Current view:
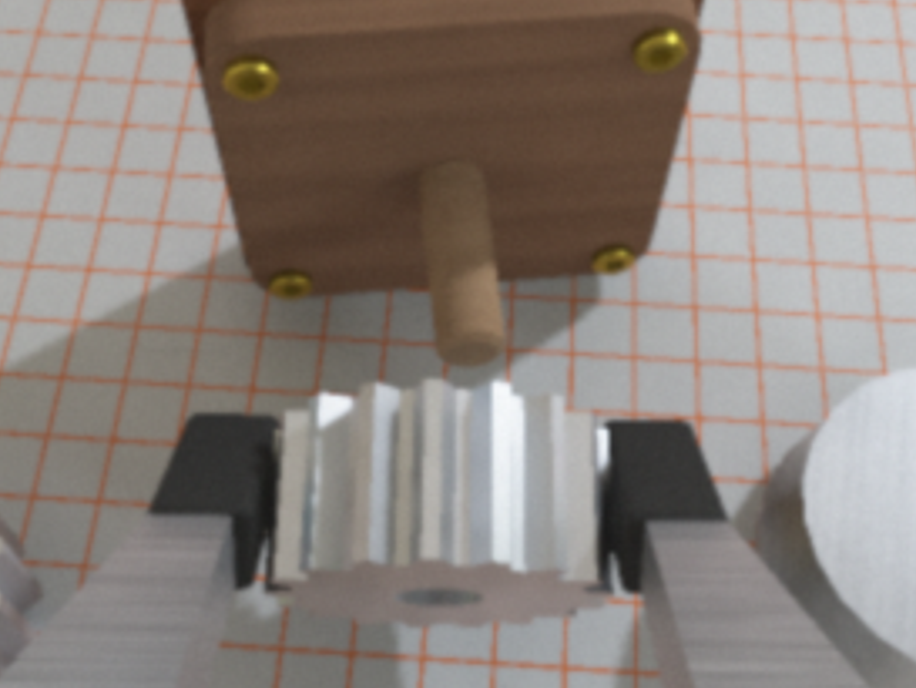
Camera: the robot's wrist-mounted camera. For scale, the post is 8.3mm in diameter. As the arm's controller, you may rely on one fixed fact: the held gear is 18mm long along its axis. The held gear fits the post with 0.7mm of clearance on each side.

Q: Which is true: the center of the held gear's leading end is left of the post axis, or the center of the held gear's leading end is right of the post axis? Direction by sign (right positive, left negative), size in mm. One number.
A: -5
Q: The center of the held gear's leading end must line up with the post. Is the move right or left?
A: Right
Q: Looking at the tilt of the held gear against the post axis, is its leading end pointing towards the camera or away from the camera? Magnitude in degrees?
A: Towards, 6°
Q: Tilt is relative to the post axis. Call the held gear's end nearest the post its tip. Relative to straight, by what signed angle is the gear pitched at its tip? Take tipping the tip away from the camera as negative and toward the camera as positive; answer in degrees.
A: +6°
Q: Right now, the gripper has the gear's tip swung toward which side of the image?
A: Right
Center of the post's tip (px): (471, 354)
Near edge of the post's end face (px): (470, 341)
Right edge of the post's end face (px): (499, 351)
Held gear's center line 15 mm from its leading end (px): (439, 568)
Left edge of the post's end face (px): (444, 357)
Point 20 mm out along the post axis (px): (490, 514)
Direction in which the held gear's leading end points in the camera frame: [0.01, -0.91, 0.41]
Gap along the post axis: 10 mm
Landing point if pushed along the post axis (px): (433, 357)
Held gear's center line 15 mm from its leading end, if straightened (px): (454, 564)
